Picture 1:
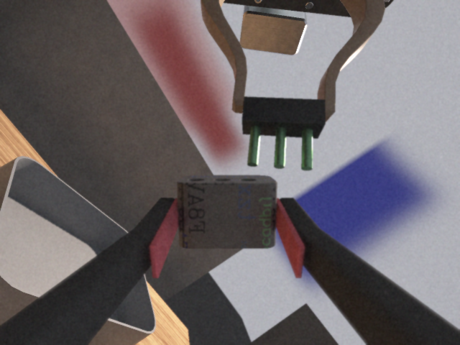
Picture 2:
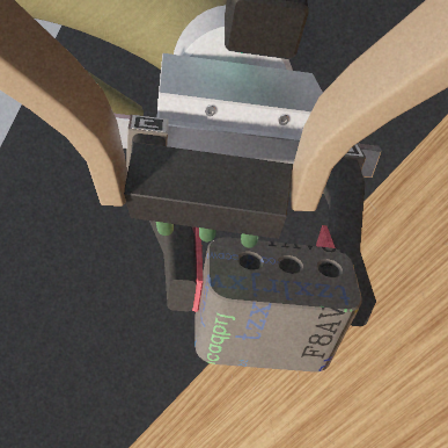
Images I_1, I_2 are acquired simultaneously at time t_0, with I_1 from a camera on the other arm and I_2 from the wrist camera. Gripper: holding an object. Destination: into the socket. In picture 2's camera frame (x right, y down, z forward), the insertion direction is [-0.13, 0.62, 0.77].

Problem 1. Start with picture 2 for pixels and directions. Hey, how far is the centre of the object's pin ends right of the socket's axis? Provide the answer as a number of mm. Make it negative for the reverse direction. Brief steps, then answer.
Leading end at [207, 233], socket at [290, 264]
Gap along the axis ≈ 6.2 mm
Pushed straight in, it lands at [204, 250]
Its miss has a component of 86.6 px left
Scale that way ≈ 3.41 px/mm
Offset = 86.6 / 3.41 = 25.4 mm
=> -25.4
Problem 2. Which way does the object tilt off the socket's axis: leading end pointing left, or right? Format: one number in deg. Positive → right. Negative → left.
0
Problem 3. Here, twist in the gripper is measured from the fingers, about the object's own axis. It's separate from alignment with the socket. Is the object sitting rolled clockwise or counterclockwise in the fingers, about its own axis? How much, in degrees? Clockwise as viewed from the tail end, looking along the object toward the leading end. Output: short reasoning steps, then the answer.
Across its leading end, its midline runs from [158, 226] to [256, 241]
Square in the fingers, that would run from [157, 232] to [257, 235]
So it's rolled about 7° clockwise
=> clockwise, 7 deg
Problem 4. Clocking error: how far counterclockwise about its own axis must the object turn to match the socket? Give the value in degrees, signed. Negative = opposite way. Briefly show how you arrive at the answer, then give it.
Across its leading end, its midline runs from [158, 226] to [256, 241]
Matched to the socket, that would run from [157, 232] to [257, 235]
So it's rolled about 7° clockwise
=> 7
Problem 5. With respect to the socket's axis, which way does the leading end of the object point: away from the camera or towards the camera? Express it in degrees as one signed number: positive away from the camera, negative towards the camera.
29
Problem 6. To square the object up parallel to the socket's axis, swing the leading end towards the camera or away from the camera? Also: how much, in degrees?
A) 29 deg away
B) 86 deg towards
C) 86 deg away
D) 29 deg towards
D
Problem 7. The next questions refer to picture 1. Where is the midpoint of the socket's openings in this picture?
[222, 179]
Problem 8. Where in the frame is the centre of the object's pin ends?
[279, 166]
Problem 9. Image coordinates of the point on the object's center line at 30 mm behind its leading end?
[282, 110]
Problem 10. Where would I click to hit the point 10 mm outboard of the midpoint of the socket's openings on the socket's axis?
[222, 158]
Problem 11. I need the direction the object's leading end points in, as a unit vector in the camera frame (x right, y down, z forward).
[-0.12, 0.93, -0.34]
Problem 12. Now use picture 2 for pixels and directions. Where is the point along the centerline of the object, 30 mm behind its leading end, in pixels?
[208, 183]
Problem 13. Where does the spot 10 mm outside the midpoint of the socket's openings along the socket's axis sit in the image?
[299, 238]
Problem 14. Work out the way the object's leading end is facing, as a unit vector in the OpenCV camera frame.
[0.00, 0.18, 0.98]
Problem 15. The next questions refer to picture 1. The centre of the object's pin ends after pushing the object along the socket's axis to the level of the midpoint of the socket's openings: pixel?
[278, 180]
